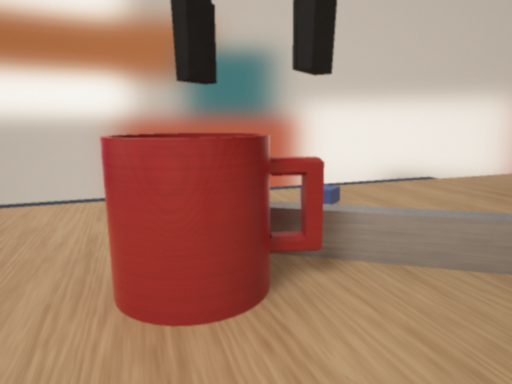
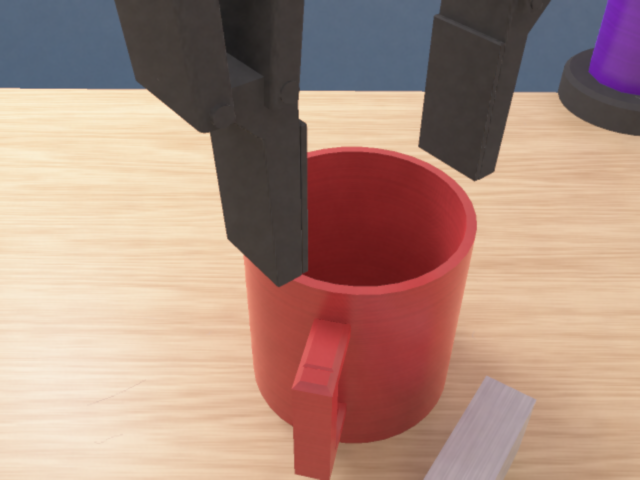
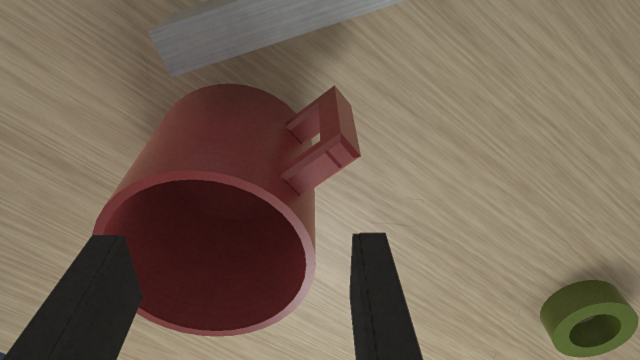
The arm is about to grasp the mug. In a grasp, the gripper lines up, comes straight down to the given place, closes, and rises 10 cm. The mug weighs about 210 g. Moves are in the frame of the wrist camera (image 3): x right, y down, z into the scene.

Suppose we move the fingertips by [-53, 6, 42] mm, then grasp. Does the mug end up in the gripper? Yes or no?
Yes
